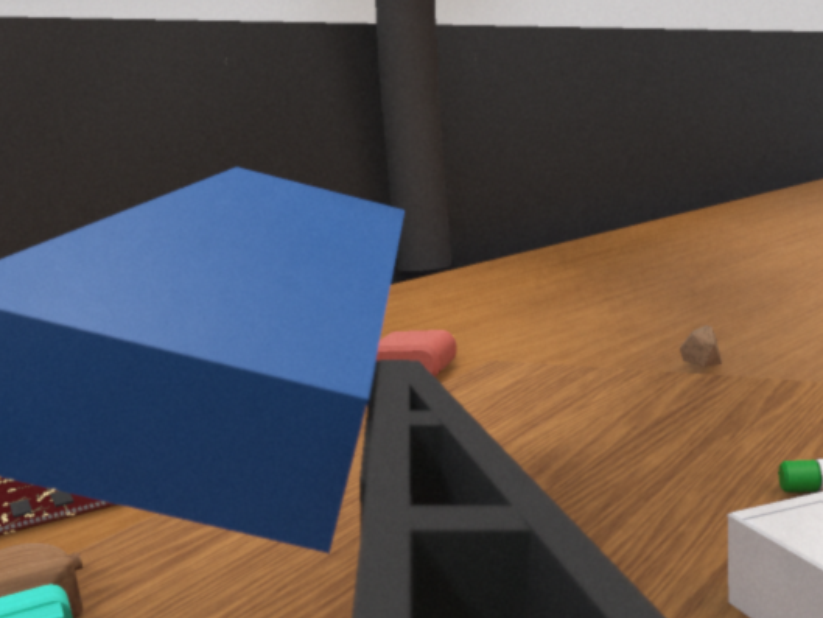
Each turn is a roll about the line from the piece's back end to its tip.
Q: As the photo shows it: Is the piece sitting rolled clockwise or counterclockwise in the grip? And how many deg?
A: 14° clockwise
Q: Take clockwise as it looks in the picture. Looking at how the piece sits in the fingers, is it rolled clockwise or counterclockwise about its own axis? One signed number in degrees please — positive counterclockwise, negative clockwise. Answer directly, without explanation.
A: -14
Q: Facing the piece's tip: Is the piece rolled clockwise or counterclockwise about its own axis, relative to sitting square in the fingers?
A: Counterclockwise
